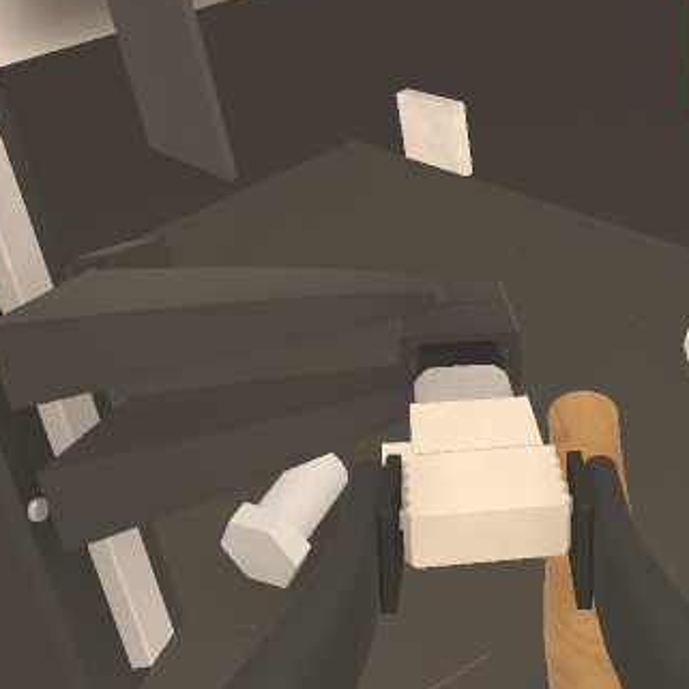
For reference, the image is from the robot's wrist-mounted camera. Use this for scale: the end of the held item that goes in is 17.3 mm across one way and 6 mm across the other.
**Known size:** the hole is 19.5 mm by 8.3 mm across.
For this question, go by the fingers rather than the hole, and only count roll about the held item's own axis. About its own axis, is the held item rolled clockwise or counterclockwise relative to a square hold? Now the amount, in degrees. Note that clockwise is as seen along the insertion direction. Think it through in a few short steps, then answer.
Across its leading end, its midline runs from [419, 381] to [500, 376]
Square in the fingers, that would run from [420, 381] to [500, 375]
So it's rolled about 1° clockwise
So: Clockwise, 1°

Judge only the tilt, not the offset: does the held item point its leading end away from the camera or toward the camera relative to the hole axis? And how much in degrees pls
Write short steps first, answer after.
Leading end at [460, 378]
30 mm back along its center line: [479, 476]
If it were straight, that would be at [474, 459]
The difference has a component of 18.2 px away from the camera
At about 5.91 px/mm, that's 18.2 / 5.91 = 3.1 mm
Its rear end leans asin(3.1 / 30) = 6° that way, so its leading end points toward the camera
So: Toward, 6°

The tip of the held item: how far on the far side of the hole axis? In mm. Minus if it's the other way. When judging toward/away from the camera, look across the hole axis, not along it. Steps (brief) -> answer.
Leading end at [460, 378], hole at [460, 363]
Gap along the axis ≈ 12.0 mm
Pushed straight in, it lands at [456, 353]
Its miss has a component of 9.9 px toward the camera
Scale that way ≈ 4.72 px/mm
Offset = 9.9 / 4.72 = 2.1 mm
So: -2.1

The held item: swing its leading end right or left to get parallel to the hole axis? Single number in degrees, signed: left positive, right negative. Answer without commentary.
0

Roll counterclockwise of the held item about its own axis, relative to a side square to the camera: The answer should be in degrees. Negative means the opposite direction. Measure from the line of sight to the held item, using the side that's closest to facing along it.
-9

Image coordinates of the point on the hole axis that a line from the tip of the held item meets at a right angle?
[465, 388]
